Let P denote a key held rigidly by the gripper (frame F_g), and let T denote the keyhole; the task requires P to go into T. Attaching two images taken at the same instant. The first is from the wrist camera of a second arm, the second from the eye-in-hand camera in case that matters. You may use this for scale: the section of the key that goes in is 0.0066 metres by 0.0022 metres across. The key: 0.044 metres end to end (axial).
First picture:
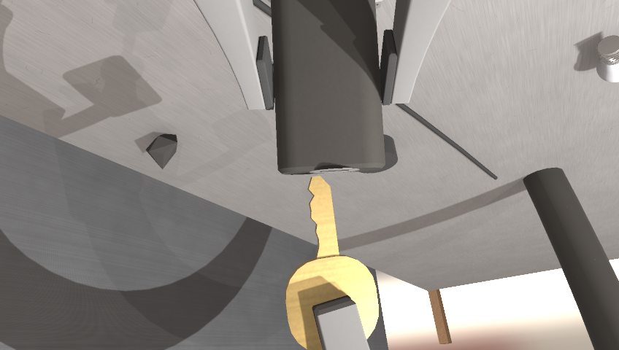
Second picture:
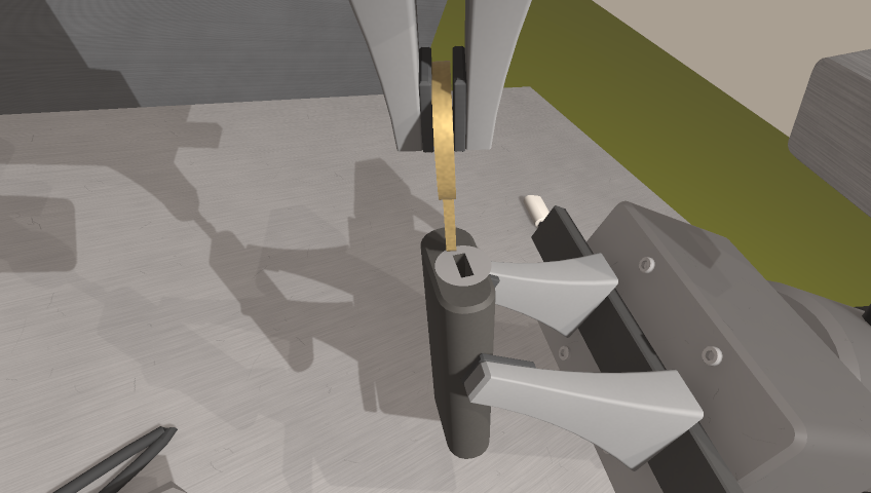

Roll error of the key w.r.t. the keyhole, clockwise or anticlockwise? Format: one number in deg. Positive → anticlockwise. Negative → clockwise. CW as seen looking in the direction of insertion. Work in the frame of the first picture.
-14
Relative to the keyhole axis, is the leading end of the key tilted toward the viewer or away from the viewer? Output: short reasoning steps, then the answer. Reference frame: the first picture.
Leading end at (315, 176)
30 mm back along its center line: (330, 294)
If it were straight, that would be at (321, 296)
The difference has a component of 0.8 px away from the viewer
At about 0.95 px/mm, that's 0.8 / 0.95 = 0.8 mm
Its rear end leans asin(0.8 / 30) = 2° that way, so its leading end points toward the viewer
So: Toward
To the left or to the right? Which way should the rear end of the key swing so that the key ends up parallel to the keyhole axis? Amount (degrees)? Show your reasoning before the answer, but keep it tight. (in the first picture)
Leading end at (315, 176)
30 mm back along its center line: (330, 294)
If it were straight, that would be at (321, 296)
The difference has a component of 9.4 px to the right
At about 3.99 px/mm, that's 9.4 / 3.99 = 2.4 mm
Its rear end leans asin(2.4 / 30) = 5° that way, so its leading end points to the left
So: Left, 5 degrees
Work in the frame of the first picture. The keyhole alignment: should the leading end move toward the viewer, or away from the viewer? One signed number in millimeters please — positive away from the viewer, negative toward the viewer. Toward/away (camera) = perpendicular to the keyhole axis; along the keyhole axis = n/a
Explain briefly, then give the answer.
The first picture: leading end at (315, 176), keyhole at (334, 170)
The second picture: leading end at (451, 248), keyhole at (463, 265)
Let g be the gap along the axis, d the offset away from the first picture's camera, and s the offset to the right in the first picture
s ≈ -4.9 mm
In the first picture it looks 1.2 mm out along the axis: 1.0 g + 0.08 d = 1.2
In the second picture it looks -2.5 mm across the axis (right is positive): -0.98 d + 0.22 s = -2.5
Solving: g = 1.1 mm, d = 1.5 mm
So: -1.5
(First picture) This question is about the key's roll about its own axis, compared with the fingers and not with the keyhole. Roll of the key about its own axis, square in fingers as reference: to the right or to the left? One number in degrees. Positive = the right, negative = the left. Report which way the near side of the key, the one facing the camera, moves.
0
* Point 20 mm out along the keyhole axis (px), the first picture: (338, 251)
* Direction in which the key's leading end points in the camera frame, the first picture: [-0.13, -0.99, 0.05]
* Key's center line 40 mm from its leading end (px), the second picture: (442, 93)
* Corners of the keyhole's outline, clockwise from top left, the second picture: (452, 255), (464, 252), (474, 275), (461, 278)
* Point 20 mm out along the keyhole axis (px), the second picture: (461, 193)
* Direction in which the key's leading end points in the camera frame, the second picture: [0.06, 0.67, 0.74]
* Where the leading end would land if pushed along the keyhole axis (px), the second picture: (451, 251)
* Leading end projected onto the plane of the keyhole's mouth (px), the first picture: (315, 172)
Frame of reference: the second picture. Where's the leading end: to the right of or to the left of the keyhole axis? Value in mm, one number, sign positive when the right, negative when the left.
-2.5
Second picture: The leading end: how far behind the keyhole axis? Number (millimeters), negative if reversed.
4.5
